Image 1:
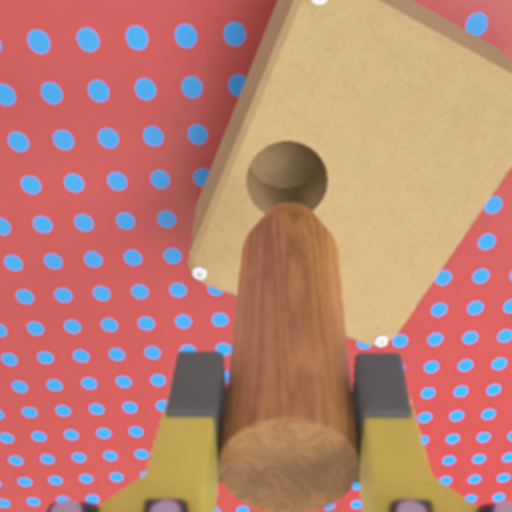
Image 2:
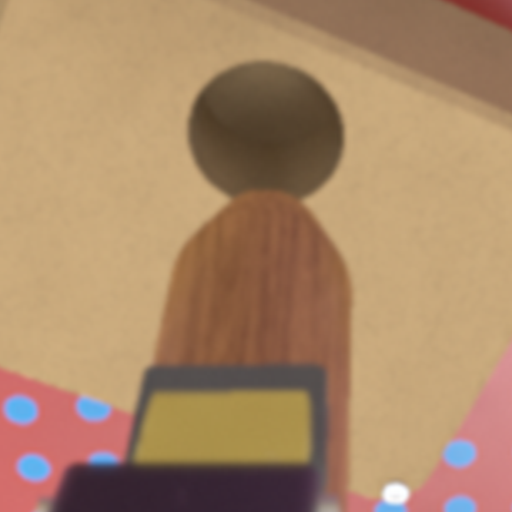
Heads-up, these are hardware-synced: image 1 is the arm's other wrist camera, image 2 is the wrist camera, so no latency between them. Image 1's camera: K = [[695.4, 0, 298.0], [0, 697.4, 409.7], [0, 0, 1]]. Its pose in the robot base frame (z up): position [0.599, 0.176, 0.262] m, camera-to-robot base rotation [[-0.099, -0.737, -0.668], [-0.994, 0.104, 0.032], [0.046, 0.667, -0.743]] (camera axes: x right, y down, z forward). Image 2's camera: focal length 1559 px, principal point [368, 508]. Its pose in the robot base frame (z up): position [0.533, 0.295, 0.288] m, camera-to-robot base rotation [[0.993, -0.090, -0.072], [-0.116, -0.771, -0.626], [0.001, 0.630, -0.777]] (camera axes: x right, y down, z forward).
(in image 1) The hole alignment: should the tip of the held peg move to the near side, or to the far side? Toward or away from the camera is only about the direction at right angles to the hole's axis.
Far side
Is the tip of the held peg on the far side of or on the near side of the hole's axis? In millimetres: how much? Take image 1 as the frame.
2 mm to the near side
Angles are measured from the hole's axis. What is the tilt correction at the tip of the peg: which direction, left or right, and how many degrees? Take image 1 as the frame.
Left, 2°
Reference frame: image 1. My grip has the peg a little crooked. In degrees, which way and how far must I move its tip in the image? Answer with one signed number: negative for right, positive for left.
2°
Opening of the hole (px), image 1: [287, 182]
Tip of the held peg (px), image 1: [290, 230]
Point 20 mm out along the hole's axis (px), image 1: [289, 209]
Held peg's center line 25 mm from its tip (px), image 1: [289, 276]
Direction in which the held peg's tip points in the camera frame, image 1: [-0.01, -0.67, 0.74]
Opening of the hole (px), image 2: [266, 136]
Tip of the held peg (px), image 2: [267, 242]
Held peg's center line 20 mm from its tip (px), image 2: [259, 307]
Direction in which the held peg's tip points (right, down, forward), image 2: [0.00, -0.60, 0.80]
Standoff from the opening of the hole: 37 mm
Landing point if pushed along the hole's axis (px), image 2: [277, 133]
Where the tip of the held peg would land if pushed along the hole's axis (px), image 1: [285, 176]
